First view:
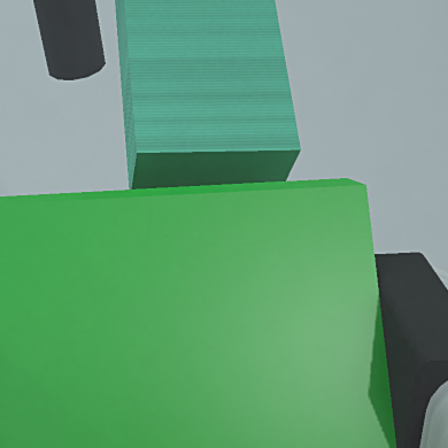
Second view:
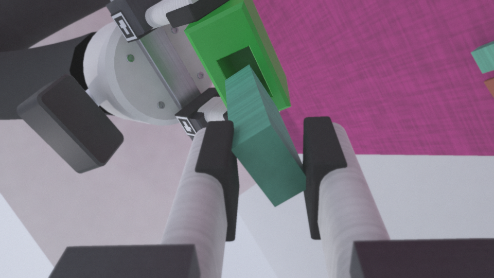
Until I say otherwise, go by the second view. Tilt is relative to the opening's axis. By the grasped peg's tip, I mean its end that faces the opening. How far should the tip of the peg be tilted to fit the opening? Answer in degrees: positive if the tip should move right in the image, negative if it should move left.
+6°

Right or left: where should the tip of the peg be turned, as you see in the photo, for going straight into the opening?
right

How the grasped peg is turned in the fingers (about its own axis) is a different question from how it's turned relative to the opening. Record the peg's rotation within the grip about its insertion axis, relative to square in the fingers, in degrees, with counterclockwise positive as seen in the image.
+29°

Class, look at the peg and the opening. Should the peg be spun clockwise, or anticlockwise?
clockwise

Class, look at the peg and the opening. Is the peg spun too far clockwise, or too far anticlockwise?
anticlockwise

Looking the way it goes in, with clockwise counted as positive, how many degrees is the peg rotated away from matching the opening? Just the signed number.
-7

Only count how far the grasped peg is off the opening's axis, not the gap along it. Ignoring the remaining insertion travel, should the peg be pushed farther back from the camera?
No.

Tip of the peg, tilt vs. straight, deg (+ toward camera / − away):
-6°

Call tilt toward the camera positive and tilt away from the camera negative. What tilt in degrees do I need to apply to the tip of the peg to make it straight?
+6°

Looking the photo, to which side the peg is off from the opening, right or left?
Right

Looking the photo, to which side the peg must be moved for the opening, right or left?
Left
